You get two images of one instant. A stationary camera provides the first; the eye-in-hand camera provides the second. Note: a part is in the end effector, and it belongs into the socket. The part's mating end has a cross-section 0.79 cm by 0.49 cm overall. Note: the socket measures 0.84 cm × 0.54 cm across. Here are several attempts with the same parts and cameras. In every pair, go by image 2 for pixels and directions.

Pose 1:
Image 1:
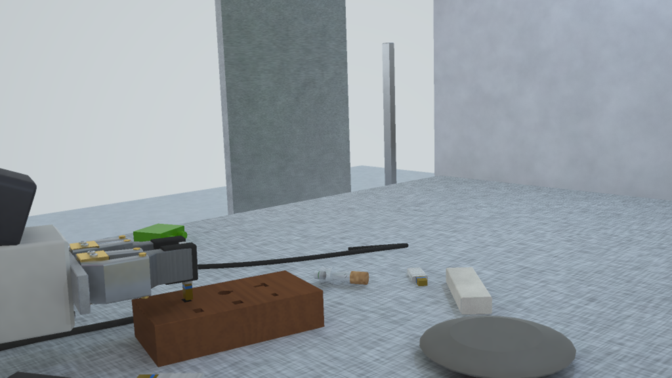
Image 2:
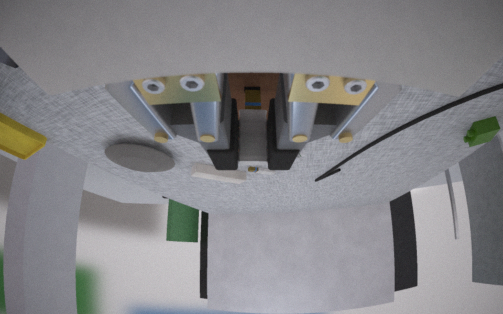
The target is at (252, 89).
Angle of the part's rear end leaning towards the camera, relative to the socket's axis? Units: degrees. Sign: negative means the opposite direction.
0
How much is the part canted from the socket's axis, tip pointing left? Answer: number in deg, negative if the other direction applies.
0
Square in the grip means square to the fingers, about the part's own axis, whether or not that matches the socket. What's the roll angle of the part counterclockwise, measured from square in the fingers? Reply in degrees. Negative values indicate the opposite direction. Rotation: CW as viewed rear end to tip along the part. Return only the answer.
-3
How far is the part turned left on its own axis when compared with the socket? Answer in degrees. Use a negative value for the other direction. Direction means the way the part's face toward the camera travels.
-3
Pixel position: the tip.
(252, 92)
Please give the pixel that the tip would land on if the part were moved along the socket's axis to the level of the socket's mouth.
(252, 91)

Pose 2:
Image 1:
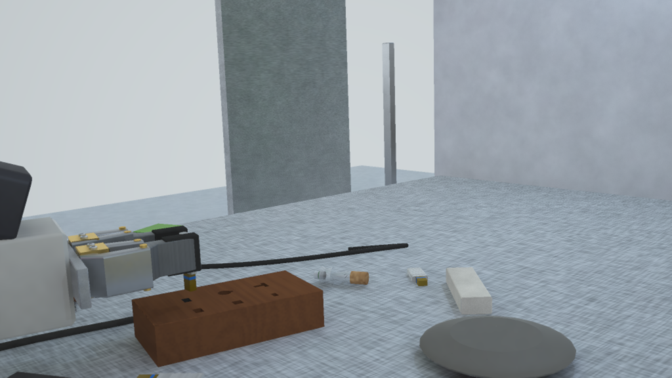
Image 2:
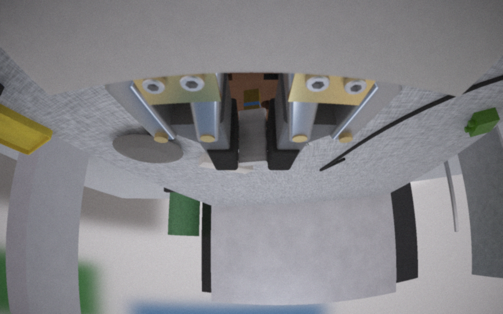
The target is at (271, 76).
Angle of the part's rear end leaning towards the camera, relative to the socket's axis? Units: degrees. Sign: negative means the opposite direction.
0
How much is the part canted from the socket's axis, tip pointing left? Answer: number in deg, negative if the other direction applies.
0
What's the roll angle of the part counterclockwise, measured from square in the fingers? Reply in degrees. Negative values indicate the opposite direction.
12
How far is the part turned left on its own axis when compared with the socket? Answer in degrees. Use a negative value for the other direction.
12
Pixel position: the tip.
(252, 91)
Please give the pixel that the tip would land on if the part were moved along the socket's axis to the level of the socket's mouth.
(251, 76)
